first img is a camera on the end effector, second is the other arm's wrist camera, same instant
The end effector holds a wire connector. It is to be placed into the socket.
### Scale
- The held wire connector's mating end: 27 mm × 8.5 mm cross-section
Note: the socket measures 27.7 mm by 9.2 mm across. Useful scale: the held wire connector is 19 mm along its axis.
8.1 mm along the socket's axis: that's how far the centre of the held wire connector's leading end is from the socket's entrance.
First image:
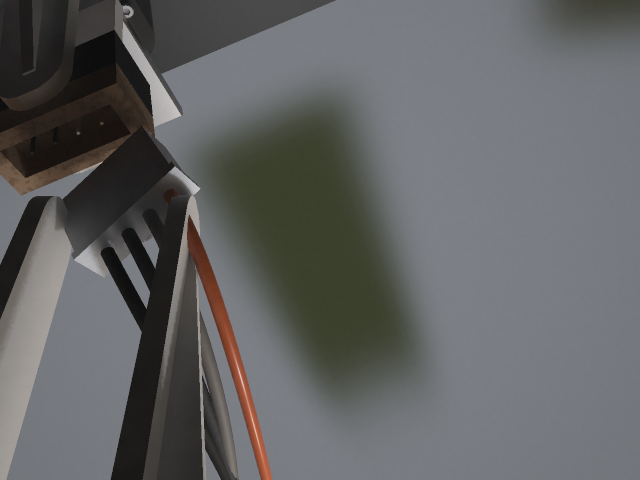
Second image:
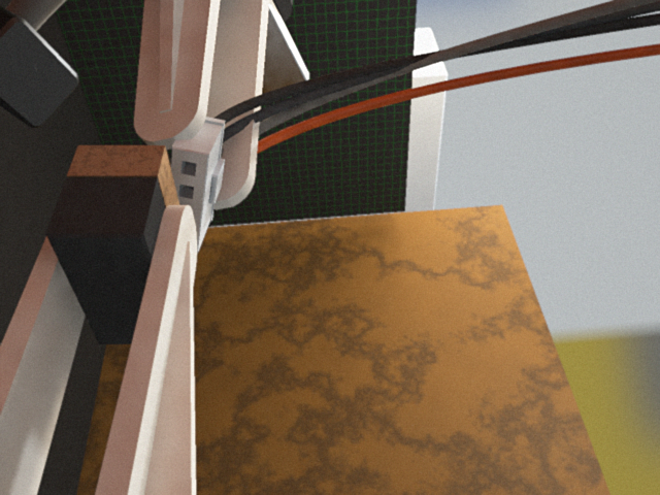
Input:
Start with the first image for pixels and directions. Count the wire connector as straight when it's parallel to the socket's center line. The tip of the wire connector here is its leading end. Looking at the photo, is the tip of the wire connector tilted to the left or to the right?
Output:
To the left.
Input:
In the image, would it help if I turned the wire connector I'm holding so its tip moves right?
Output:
Yes
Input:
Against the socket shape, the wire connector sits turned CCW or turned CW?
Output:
CCW
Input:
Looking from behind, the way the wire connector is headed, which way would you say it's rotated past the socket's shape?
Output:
Counterclockwise.
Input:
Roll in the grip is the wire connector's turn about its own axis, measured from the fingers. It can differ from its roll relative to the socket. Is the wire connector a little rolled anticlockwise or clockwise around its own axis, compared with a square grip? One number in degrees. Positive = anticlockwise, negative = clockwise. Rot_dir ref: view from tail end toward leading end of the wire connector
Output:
31
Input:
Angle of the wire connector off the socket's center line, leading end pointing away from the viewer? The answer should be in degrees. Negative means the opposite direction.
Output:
8
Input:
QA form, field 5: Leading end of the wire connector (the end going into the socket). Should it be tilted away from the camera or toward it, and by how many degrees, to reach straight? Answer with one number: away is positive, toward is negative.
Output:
-8°
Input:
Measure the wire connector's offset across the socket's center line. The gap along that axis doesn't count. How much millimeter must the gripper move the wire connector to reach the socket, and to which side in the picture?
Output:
9.6 mm to the left
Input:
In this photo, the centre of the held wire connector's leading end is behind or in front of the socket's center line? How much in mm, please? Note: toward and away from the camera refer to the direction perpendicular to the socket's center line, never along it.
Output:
Behind, 2.7 mm
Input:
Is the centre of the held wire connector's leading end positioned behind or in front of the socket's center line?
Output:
Behind
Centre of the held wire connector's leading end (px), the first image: (110, 175)
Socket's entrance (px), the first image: (66, 142)
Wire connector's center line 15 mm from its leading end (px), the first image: (132, 212)
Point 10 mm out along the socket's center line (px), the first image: (65, 170)
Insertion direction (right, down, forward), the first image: [-0.23, -0.71, 0.66]
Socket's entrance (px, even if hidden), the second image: (141, 208)
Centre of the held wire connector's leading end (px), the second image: (185, 202)
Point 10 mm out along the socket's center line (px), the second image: (149, 176)
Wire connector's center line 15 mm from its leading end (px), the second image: (198, 175)
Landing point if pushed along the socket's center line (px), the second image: (180, 228)
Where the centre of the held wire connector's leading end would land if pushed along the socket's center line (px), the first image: (109, 153)
